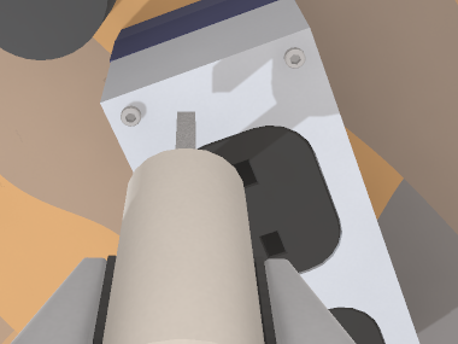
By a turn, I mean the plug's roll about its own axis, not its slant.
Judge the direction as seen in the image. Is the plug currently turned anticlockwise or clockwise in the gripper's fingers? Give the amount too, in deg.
1.5 degrees anticlockwise
